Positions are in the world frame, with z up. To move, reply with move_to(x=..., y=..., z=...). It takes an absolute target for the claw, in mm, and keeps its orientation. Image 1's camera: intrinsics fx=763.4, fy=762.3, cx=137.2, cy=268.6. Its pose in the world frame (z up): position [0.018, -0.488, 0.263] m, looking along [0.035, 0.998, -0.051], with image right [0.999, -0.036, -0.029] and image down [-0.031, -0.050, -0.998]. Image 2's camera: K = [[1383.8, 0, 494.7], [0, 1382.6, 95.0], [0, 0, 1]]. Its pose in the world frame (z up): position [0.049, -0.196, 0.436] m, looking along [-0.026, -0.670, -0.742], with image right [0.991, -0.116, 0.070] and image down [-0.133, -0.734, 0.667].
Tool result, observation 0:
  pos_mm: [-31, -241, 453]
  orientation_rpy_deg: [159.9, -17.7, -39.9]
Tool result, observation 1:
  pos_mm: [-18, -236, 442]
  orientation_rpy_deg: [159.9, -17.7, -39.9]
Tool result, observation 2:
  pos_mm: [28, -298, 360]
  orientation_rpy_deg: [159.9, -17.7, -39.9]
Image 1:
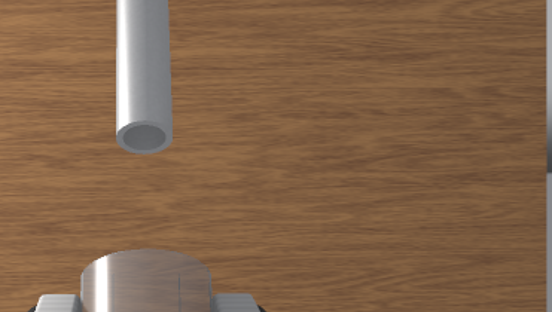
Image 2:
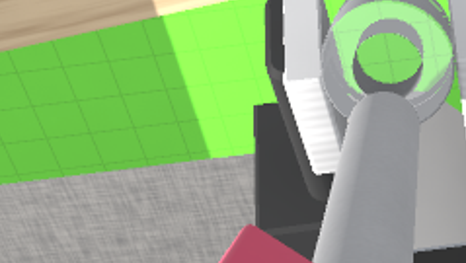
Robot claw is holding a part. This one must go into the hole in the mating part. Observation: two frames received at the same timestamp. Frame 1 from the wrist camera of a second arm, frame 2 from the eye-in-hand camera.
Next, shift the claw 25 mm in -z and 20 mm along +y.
move_to(x=28, y=-278, z=335)
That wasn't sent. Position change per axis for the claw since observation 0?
[59, -57, -93]
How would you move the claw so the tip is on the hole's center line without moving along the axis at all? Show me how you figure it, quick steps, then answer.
Now at [28, -298, 360]
Move by [0, 3, -2]
x: 28 + 0 = 28
y: -298 + 3 = -295
z: 360 - 2 = 358
=> move_to(x=28, y=-295, z=358)
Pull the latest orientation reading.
[159.9, -17.7, -39.9]
